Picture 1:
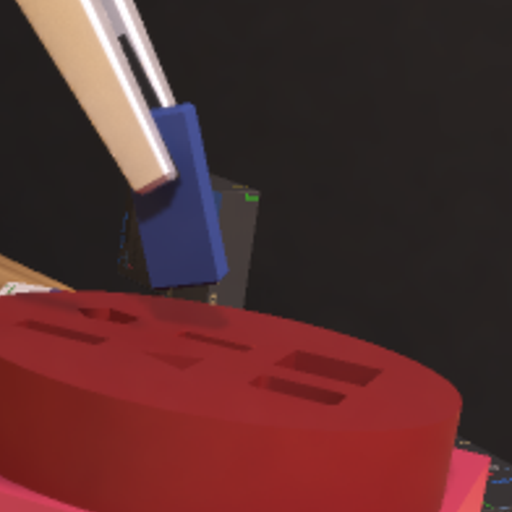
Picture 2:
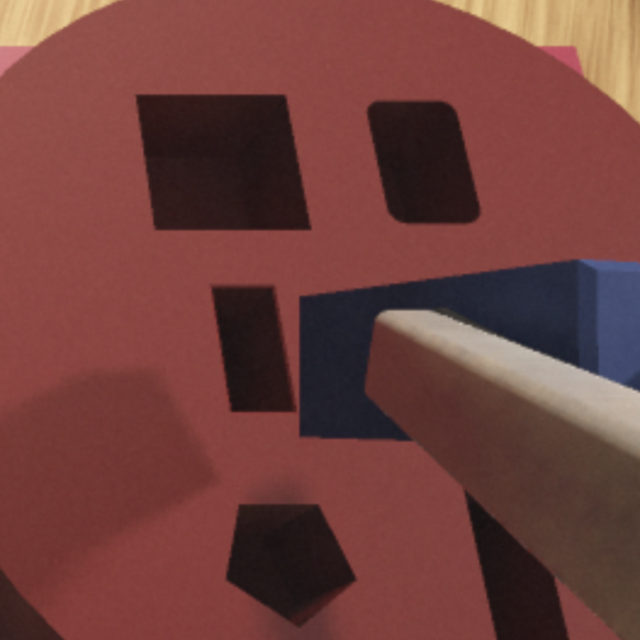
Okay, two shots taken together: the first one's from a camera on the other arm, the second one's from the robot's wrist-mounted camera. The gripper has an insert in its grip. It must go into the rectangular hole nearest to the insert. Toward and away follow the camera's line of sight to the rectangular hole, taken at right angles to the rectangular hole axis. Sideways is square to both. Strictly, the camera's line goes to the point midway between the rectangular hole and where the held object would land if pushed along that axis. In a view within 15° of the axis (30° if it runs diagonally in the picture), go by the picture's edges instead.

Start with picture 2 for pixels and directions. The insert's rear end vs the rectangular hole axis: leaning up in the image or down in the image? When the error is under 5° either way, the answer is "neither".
down

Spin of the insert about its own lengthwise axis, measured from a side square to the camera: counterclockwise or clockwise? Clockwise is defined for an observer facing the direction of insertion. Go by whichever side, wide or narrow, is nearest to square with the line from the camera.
clockwise

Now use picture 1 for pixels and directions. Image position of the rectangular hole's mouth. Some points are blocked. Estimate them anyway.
[215, 340]

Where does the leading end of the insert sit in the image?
[191, 284]

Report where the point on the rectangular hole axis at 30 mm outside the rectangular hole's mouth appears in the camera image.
[237, 206]

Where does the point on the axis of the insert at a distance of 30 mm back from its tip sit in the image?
[163, 150]

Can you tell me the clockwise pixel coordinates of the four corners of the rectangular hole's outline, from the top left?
[175, 335], [186, 329], [254, 346], [244, 351]

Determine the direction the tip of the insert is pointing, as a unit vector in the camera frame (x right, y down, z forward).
[0.21, 0.96, 0.19]

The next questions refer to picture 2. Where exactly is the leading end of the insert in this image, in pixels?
[322, 368]

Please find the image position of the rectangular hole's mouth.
[252, 348]

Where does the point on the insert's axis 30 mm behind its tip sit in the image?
[538, 357]

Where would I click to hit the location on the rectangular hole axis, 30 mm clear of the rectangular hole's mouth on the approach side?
[369, 240]

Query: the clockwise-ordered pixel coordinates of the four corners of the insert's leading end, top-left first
[302, 305], [343, 307], [343, 430], [302, 429]

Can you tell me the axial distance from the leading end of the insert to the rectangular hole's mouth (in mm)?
11.5 mm

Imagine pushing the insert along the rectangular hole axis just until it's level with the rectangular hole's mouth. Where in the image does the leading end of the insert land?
[280, 401]

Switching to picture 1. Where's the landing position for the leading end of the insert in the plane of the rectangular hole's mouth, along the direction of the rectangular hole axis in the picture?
[182, 335]

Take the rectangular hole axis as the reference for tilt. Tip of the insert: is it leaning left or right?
Right.

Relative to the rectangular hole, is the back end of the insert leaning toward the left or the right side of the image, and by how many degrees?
Toward the left side, 20 degrees
